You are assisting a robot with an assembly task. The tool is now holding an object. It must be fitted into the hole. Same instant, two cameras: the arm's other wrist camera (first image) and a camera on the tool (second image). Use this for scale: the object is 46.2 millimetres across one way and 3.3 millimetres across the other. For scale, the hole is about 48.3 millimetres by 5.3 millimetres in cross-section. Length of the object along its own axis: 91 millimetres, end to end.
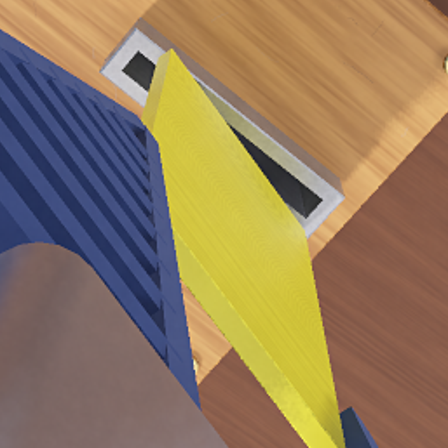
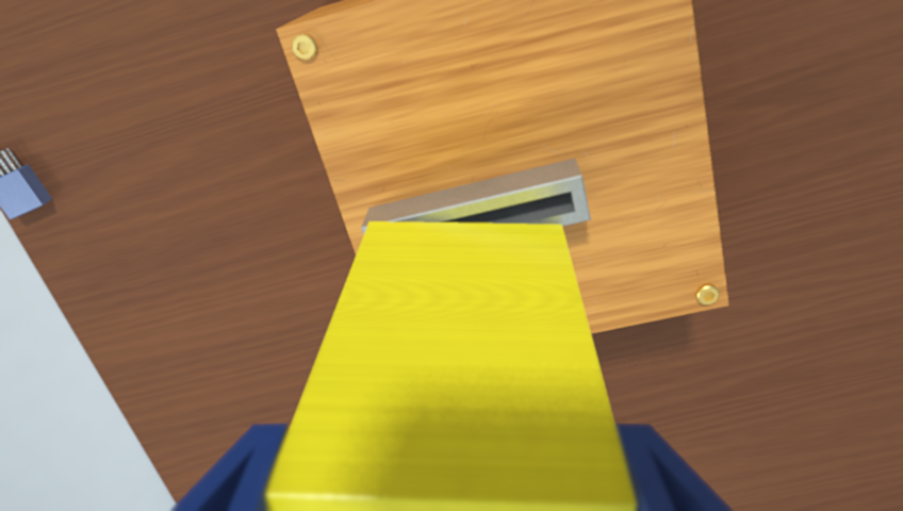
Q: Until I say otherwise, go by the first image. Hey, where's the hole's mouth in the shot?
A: (223, 136)

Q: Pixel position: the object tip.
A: (232, 145)

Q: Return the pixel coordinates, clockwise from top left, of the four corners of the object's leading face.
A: (158, 57), (172, 47), (304, 230), (291, 239)

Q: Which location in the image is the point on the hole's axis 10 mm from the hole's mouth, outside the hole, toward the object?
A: (223, 149)

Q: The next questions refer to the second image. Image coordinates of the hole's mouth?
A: (474, 224)

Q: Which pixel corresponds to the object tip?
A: (465, 228)

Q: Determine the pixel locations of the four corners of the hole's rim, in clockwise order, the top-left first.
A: (377, 236), (571, 191), (575, 211), (383, 255)

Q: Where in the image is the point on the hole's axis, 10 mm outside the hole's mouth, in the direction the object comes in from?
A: (474, 240)

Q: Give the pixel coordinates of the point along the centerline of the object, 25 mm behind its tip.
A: (462, 274)

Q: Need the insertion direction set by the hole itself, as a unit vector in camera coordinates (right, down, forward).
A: [0.04, -0.42, 0.91]

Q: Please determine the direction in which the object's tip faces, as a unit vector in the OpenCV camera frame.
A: [0.04, -0.42, 0.91]

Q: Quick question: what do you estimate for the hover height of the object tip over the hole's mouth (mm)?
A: 1.4

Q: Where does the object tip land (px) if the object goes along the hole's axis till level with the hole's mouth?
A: (465, 226)

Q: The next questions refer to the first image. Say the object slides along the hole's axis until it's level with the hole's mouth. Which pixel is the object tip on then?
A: (232, 143)

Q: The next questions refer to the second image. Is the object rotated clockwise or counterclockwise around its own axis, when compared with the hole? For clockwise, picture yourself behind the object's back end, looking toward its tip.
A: clockwise

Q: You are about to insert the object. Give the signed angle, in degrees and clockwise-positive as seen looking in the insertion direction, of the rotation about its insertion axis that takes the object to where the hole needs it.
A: -15°

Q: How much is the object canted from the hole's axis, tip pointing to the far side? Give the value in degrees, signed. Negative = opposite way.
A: 0

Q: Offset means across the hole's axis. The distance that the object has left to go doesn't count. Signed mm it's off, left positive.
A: 2.4 mm

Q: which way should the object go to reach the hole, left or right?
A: right

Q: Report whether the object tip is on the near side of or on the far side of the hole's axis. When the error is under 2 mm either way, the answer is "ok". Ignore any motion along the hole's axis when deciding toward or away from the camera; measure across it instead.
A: ok

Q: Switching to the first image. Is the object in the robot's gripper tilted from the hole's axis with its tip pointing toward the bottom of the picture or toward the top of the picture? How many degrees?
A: 0°
